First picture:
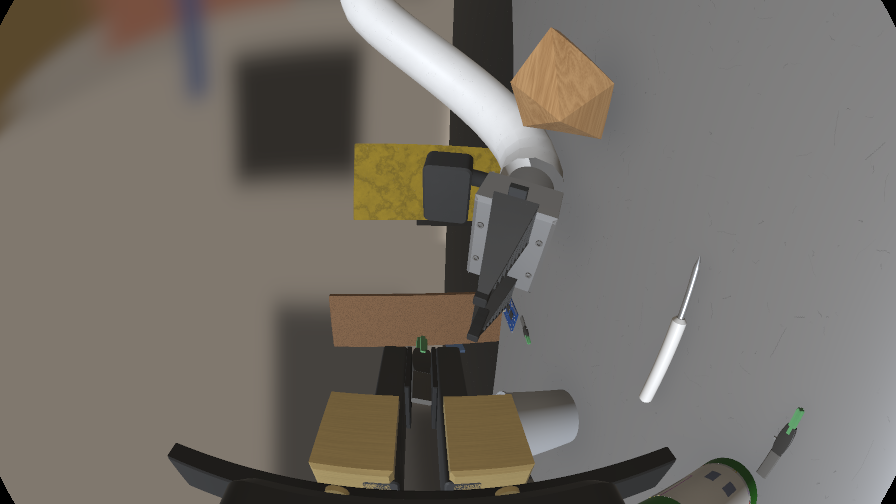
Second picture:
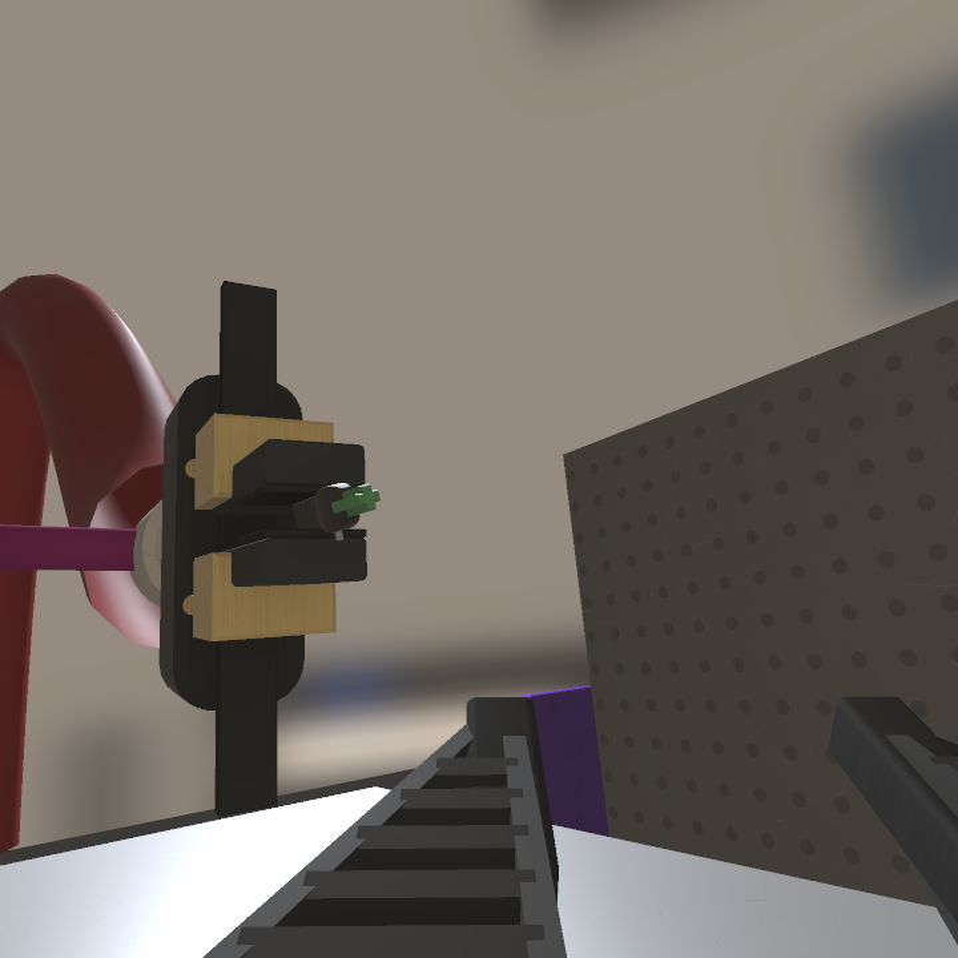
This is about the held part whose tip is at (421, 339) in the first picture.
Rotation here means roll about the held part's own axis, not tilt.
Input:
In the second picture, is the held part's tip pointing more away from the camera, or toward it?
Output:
Toward

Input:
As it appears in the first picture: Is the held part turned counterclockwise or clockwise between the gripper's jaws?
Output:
Clockwise

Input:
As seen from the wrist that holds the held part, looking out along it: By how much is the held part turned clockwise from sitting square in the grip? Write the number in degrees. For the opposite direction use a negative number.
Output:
+14

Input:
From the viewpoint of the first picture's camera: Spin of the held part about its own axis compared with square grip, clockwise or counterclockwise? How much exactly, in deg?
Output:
Clockwise, 14 degrees
